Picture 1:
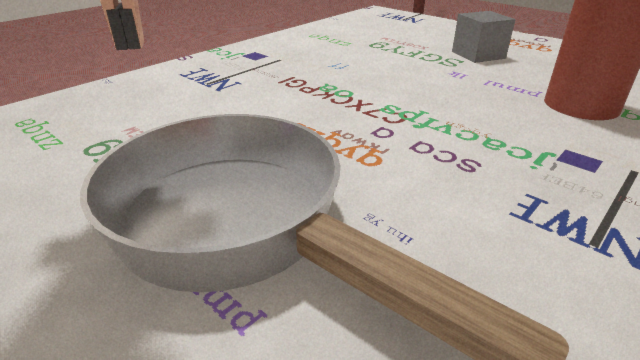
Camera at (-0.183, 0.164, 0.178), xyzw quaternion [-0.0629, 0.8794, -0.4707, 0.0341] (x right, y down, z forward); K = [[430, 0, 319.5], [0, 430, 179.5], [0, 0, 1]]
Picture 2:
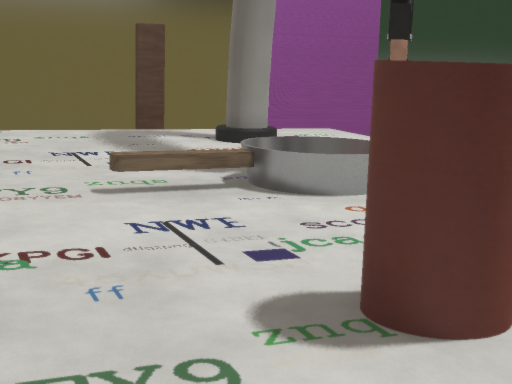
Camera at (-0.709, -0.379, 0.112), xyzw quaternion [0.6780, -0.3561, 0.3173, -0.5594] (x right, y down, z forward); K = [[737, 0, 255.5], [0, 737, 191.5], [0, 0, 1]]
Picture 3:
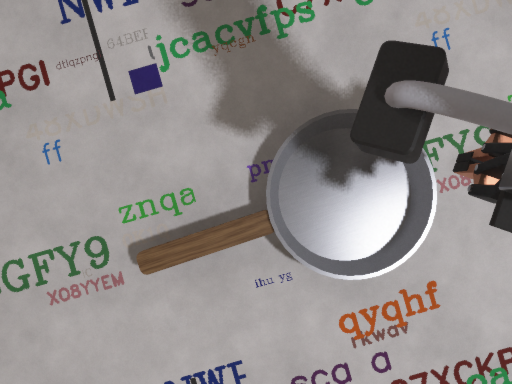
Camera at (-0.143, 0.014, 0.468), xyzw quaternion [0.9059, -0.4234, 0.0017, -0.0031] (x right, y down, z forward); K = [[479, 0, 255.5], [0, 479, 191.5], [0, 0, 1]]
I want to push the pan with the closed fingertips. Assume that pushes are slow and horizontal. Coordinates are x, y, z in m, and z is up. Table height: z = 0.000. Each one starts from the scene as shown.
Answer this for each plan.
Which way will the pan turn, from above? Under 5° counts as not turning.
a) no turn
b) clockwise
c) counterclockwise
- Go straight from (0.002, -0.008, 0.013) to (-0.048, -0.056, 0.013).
b
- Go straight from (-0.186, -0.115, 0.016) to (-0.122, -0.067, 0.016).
a
